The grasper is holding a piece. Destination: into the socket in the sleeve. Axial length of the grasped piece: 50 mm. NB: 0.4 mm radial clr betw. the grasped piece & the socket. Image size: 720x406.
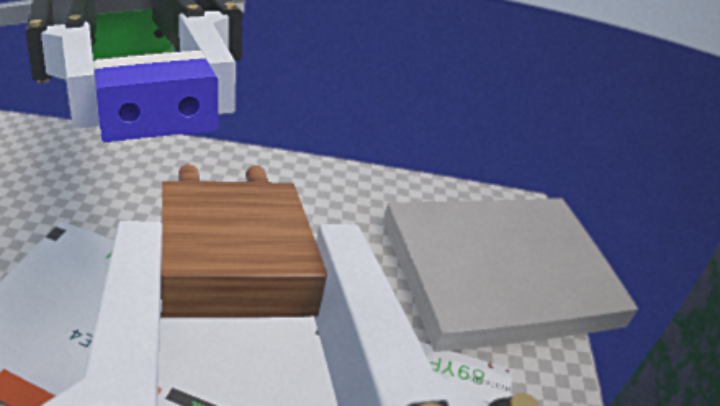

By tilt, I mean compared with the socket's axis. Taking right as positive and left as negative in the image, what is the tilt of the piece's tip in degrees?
7°
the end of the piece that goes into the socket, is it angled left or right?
right
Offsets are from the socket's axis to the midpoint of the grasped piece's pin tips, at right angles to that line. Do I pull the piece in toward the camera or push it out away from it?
Pull it in toward the camera, 9.8 mm.
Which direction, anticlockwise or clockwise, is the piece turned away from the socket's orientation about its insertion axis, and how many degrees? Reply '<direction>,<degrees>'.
clockwise,4
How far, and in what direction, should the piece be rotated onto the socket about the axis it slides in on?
4 degrees counterclockwise
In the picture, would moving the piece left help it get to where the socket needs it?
Yes
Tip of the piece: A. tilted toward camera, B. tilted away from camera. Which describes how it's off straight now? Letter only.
B
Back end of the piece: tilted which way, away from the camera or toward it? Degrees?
Toward the camera, 6°
